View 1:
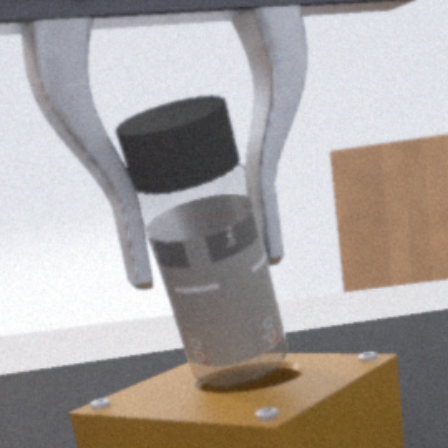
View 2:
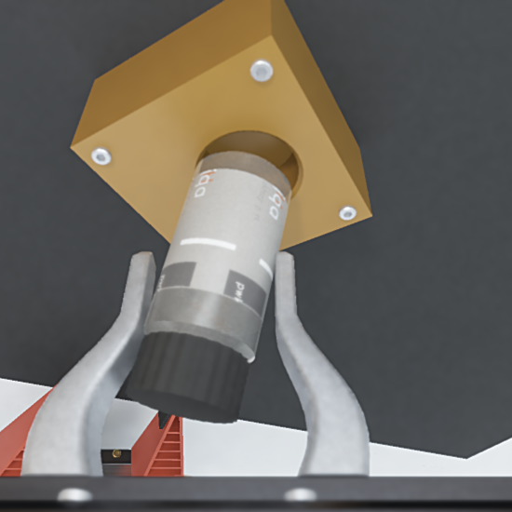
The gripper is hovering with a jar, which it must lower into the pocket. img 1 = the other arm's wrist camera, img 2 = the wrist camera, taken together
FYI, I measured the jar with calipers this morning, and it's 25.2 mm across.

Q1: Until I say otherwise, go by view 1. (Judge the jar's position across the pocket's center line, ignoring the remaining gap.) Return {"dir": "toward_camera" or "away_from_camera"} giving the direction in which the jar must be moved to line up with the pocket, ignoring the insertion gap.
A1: {"dir": "toward_camera"}

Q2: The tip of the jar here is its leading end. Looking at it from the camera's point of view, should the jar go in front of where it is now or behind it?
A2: front

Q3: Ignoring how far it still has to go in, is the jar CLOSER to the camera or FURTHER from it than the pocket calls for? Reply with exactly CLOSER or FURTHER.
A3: FURTHER

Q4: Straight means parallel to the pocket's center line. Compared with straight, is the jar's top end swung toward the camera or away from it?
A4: The top end is swung toward the camera.

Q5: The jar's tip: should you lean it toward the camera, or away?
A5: toward

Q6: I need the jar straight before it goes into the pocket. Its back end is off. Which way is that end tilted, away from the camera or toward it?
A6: Toward the camera.

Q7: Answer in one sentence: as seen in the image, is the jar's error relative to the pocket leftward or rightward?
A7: Its error is leftward.

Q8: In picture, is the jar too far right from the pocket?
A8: No

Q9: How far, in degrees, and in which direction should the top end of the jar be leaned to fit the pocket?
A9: 6° to the right

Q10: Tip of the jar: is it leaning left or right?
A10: Right.
